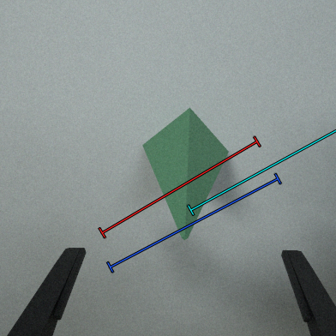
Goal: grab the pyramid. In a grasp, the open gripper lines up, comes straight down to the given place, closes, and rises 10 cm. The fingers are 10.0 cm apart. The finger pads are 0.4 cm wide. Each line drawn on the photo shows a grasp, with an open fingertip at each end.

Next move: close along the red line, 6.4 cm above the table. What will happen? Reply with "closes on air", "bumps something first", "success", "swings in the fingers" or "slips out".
closes on air
